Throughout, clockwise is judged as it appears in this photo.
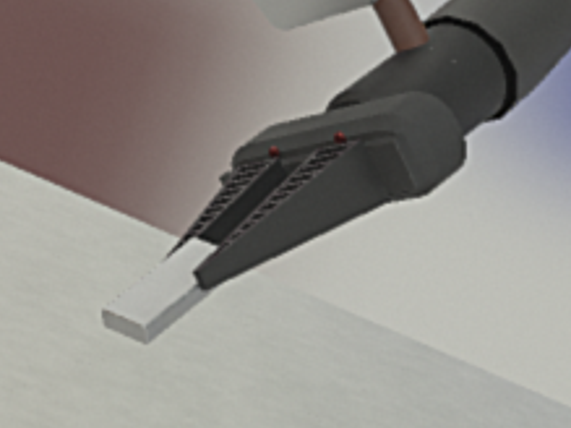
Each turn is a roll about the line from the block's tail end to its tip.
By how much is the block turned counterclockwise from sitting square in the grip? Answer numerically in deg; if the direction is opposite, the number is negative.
-28
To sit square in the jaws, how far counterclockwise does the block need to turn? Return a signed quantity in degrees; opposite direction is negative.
+28
